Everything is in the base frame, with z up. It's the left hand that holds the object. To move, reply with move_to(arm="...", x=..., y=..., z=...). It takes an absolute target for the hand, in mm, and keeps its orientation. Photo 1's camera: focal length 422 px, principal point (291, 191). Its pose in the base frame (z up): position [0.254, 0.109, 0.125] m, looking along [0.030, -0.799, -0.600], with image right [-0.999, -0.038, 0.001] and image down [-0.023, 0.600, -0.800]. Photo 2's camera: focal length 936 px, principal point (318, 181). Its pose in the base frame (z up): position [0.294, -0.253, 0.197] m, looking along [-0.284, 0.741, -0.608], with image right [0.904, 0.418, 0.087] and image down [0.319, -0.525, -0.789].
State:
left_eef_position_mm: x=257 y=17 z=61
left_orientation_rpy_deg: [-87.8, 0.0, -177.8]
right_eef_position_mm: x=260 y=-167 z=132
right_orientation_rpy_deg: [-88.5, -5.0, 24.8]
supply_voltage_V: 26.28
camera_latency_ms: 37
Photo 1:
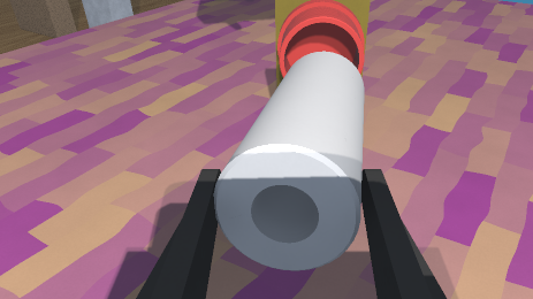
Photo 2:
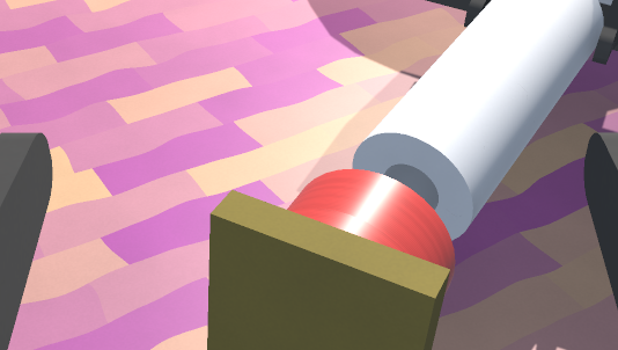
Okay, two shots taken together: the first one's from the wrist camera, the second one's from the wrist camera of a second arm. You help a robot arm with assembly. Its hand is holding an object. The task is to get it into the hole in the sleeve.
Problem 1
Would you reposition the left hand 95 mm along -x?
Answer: move_to(arm="left", x=162, y=17, z=61)
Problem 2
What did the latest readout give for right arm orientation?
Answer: [-88.5, -5.0, 24.8]
